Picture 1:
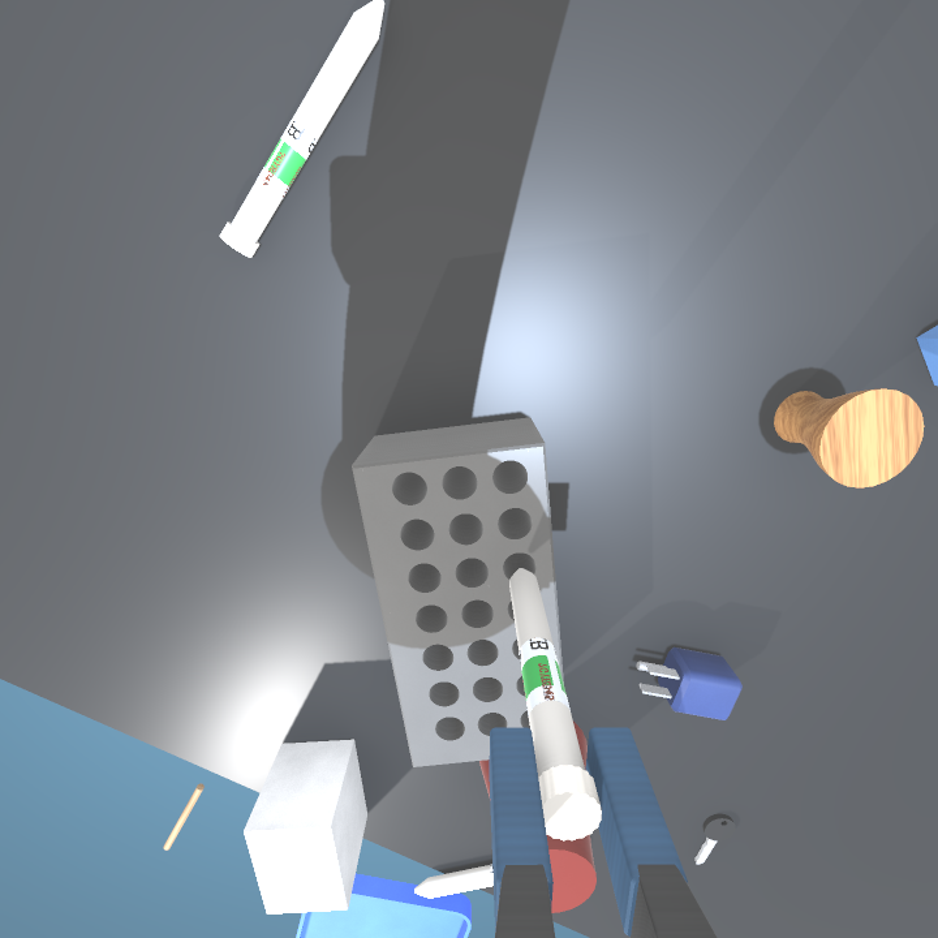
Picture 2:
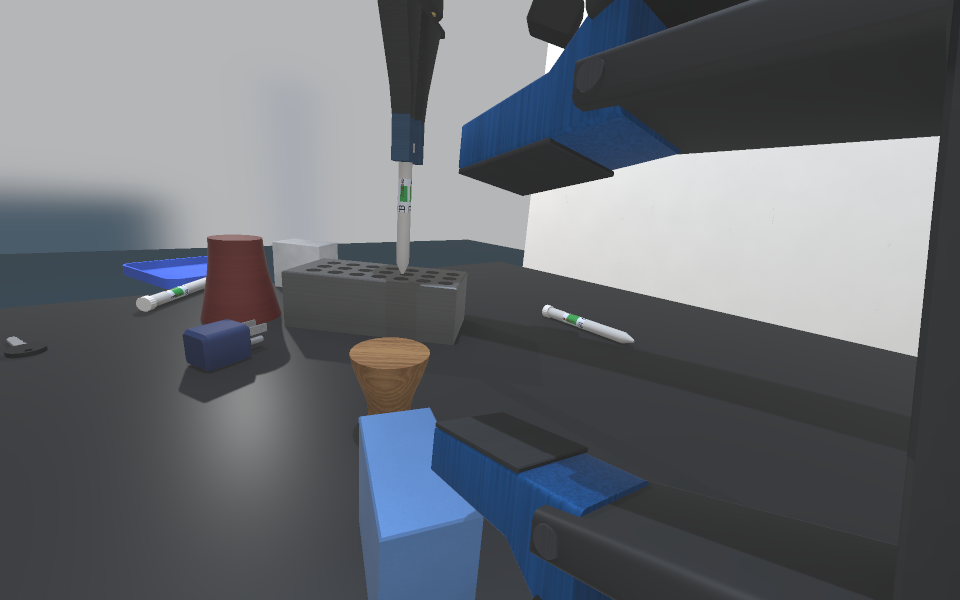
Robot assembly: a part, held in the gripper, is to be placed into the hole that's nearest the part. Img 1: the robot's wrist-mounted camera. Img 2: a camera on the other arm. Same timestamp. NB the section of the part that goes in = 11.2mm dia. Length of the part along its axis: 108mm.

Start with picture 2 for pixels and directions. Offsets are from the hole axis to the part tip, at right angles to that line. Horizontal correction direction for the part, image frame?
left
